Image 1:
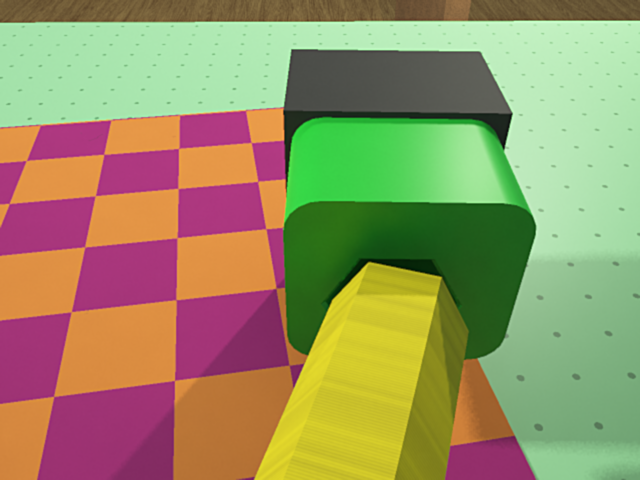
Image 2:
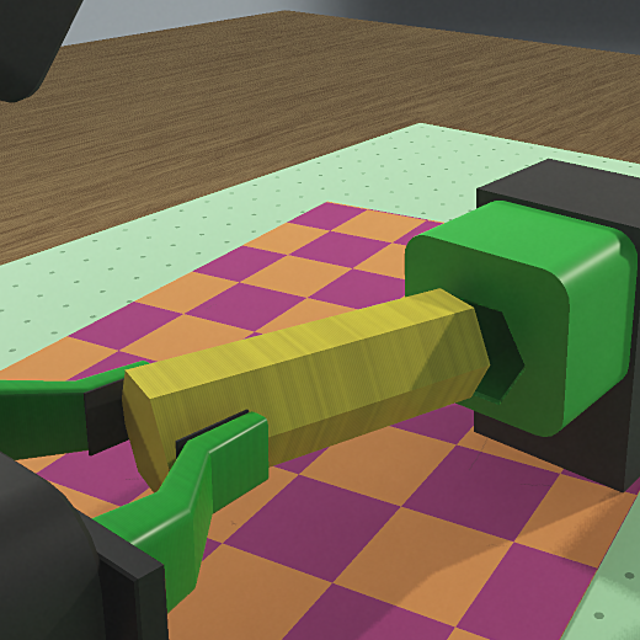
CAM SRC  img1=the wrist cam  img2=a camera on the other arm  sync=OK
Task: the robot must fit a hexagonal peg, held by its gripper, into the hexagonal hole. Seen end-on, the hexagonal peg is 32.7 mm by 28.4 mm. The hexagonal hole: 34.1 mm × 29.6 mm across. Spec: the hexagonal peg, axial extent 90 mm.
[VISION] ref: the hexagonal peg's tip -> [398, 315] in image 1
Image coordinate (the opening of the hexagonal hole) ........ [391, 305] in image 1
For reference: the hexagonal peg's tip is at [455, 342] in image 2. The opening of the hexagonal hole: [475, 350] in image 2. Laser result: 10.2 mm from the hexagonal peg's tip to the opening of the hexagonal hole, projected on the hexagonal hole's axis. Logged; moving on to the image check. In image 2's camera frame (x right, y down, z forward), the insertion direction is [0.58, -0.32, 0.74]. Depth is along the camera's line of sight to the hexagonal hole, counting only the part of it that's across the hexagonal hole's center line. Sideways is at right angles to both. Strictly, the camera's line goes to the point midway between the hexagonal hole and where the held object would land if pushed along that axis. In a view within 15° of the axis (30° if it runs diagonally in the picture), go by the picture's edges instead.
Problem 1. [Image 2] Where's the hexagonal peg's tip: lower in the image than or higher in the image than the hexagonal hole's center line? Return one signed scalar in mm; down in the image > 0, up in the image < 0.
-5.0

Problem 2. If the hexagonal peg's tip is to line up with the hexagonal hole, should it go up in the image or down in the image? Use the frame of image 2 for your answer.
down

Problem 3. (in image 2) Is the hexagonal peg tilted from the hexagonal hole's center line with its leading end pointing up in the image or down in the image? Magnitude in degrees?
down, 12.3°

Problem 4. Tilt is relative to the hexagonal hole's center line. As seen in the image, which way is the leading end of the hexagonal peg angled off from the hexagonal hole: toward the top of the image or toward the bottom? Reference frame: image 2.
bottom

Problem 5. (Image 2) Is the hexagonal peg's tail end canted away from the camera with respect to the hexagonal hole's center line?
yes

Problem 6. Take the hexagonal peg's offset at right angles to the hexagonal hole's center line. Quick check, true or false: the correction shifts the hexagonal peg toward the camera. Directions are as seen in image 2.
False
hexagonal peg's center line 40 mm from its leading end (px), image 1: [355, 460]
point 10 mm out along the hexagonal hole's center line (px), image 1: [394, 334]
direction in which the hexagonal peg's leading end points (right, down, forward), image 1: [0.30, -0.58, 0.76]
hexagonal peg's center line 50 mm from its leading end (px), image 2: [298, 390]
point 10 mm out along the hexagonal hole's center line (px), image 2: [455, 363]
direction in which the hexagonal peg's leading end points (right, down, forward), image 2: [0.79, -0.21, 0.57]
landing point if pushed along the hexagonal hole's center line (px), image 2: [476, 330]
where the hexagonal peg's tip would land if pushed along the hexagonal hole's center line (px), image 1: [395, 285]
